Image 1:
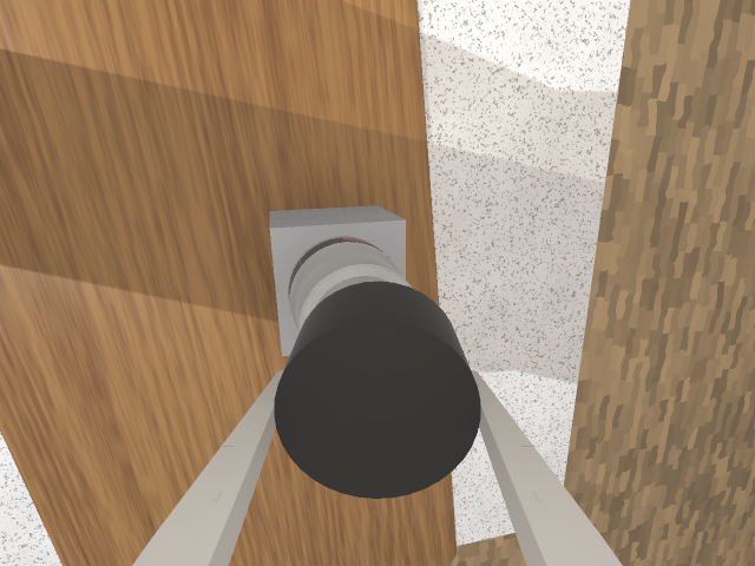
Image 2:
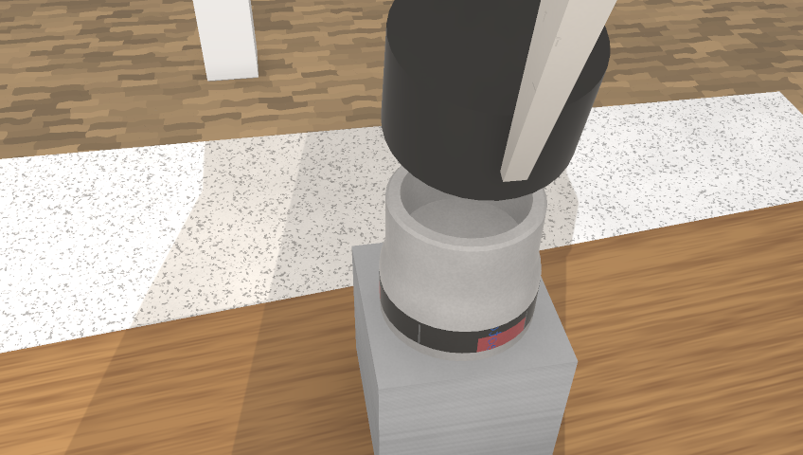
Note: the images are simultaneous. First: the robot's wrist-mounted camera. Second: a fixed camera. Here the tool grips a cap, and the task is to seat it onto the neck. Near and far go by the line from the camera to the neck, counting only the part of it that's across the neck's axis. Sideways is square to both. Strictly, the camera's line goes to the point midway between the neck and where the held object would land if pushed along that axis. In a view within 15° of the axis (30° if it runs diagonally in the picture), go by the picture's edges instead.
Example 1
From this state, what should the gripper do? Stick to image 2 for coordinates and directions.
Swing the cap's back end 4° left and 13° farther from the camera, pivoting on its leading end. Move the cap 2 mm left. Then push it straight on.
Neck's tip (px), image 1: (362, 325)
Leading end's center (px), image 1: (377, 358)
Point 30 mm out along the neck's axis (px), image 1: (381, 361)
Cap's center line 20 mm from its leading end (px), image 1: (377, 392)
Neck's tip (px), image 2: (466, 192)
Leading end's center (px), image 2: (479, 122)
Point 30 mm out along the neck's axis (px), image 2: (474, 104)
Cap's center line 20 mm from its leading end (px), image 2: (491, 66)
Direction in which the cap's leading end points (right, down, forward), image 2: [-0.06, 0.57, 0.82]
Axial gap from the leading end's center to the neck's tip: 24 mm
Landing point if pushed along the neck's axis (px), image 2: (472, 192)
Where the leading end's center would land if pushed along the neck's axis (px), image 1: (362, 329)
